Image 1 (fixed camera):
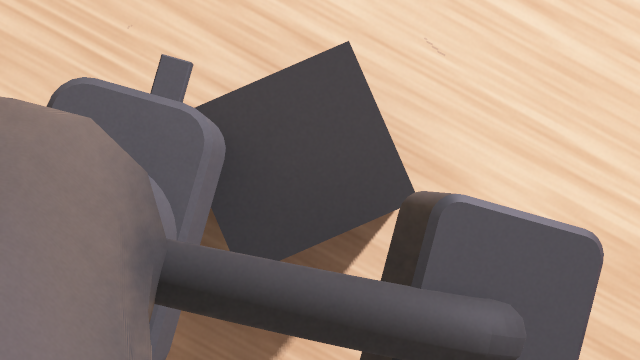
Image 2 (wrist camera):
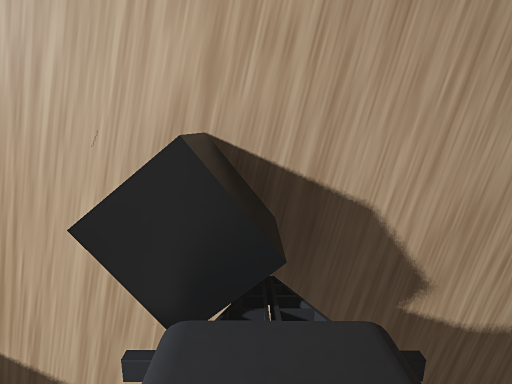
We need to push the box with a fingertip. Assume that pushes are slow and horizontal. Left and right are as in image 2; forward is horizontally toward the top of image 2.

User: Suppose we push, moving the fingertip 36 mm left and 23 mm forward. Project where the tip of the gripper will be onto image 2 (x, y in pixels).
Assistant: (204, 248)

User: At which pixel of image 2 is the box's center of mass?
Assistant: (193, 222)

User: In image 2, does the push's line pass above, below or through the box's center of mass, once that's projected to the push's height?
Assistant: Below it

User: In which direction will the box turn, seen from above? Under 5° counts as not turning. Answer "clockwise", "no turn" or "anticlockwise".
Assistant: clockwise
